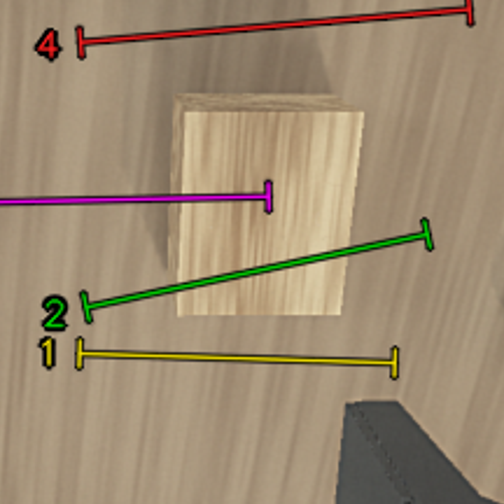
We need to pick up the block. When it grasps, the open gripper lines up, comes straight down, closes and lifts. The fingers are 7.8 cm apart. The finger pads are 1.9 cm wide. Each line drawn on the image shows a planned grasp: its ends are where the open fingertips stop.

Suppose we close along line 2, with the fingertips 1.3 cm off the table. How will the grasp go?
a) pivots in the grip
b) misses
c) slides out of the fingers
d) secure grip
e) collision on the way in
d
